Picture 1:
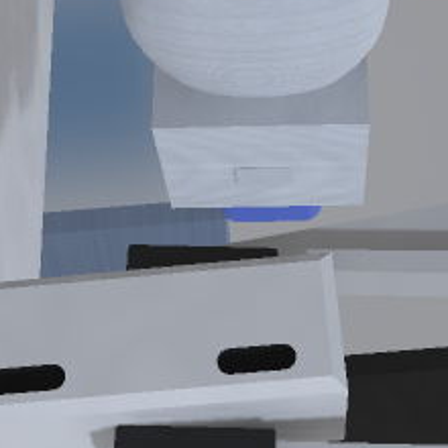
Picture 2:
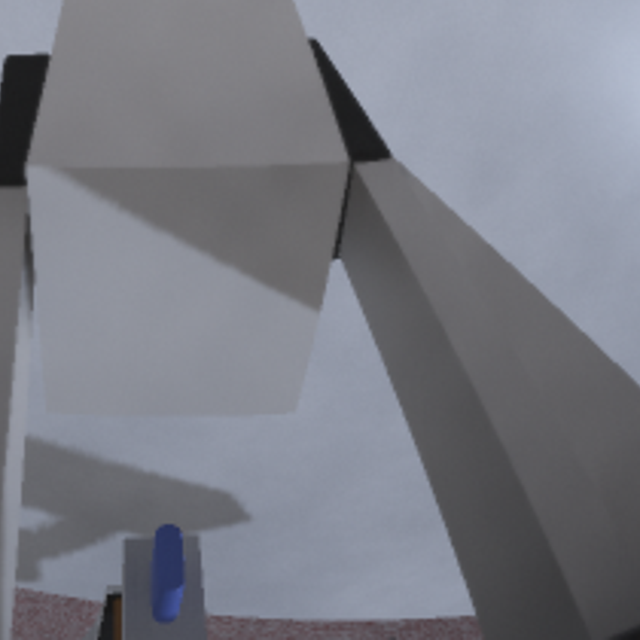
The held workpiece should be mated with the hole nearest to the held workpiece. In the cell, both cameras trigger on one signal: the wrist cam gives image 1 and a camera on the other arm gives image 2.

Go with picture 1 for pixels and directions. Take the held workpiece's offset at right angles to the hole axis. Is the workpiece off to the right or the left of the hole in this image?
The right
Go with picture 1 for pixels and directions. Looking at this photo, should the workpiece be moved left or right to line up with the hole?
It should be moved left.
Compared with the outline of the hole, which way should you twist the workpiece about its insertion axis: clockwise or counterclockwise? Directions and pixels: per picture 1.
Twist it counterclockwise.
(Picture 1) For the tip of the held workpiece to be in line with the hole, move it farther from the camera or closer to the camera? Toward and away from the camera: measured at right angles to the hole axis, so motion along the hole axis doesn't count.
closer
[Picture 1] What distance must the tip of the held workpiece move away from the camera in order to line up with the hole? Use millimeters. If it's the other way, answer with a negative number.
-3.7
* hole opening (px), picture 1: (256, 359)
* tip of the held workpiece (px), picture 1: (270, 207)
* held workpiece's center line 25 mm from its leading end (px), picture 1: (264, 124)
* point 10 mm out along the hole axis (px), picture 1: (254, 341)
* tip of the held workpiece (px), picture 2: (169, 556)
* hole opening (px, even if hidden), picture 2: (226, 326)
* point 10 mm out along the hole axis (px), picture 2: (220, 374)
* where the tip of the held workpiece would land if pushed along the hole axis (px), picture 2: (197, 356)
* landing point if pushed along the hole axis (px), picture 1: (281, 336)
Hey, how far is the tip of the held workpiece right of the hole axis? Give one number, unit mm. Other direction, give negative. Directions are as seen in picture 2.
-3.2
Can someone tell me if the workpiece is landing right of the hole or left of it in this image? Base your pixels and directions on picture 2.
It's landing left of it.
